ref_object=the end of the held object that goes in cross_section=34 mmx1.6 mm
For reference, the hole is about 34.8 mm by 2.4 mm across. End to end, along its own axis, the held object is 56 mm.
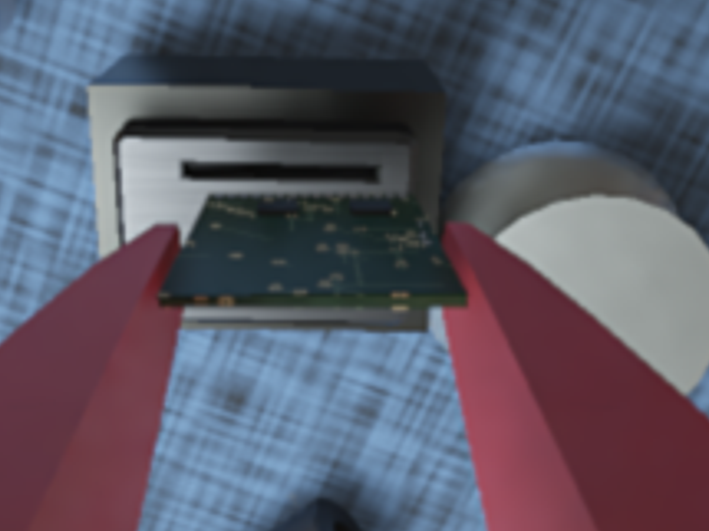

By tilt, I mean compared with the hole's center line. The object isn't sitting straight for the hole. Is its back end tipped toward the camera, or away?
Toward
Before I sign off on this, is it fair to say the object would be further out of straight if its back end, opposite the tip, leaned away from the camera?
No
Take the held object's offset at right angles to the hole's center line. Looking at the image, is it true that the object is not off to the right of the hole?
No
